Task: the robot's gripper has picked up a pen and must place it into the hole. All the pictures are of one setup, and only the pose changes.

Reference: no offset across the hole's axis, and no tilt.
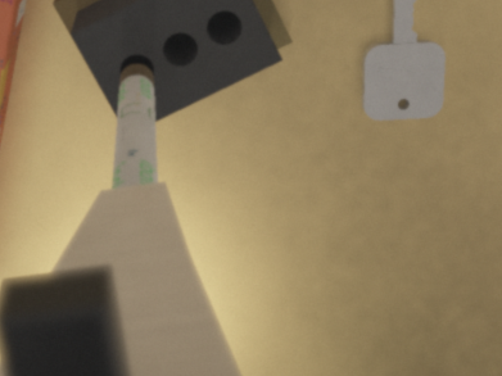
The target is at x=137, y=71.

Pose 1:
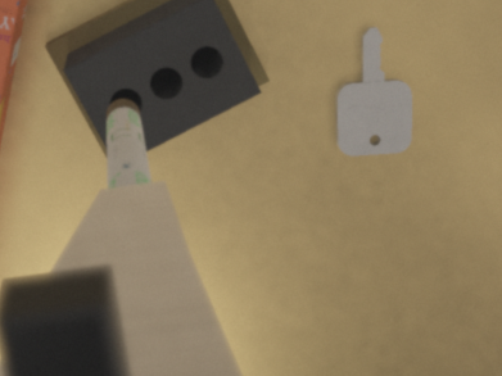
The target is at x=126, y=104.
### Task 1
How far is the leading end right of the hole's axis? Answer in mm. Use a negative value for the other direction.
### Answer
-1
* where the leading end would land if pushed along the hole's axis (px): x=122, y=96

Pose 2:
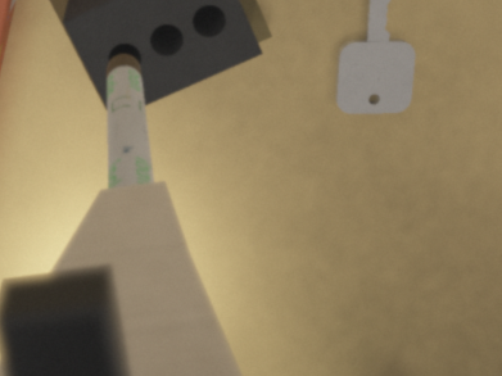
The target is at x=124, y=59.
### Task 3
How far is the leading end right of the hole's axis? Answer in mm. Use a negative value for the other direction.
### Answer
0
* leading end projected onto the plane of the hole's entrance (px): x=123, y=47

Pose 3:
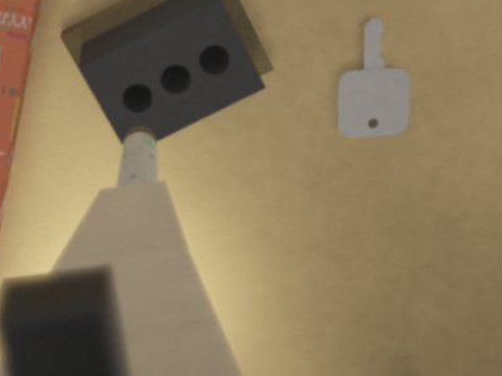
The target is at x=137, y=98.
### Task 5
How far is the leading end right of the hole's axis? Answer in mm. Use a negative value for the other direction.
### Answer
0
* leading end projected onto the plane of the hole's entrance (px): x=137, y=98

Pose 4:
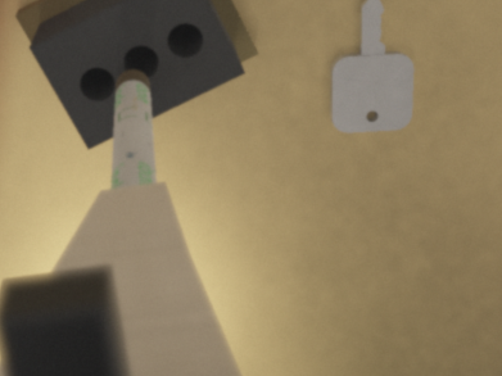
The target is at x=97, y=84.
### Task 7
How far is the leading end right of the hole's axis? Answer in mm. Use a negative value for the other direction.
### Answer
10
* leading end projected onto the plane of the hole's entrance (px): x=133, y=81

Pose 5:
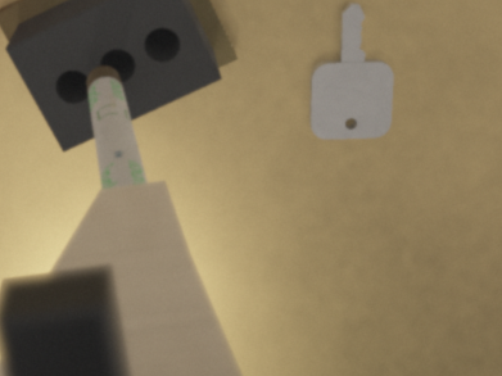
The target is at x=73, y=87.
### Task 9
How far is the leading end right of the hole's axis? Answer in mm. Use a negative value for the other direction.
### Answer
8
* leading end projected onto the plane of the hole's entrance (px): x=103, y=78

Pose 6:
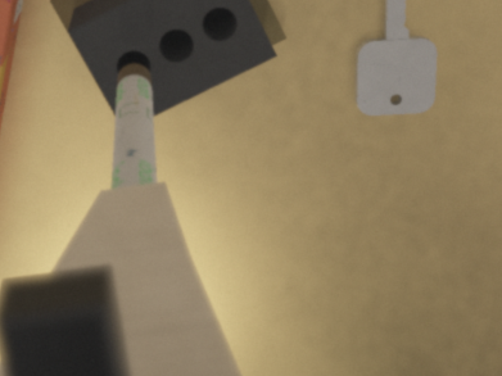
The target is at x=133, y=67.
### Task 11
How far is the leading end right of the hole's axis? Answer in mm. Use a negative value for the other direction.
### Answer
0
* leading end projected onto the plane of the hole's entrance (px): x=134, y=67

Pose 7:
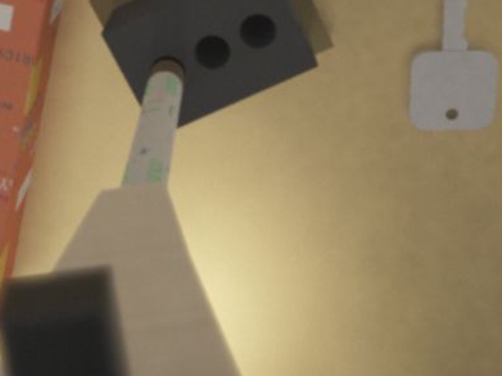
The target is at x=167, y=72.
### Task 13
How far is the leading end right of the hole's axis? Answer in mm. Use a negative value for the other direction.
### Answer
0
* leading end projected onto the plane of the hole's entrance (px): x=168, y=71
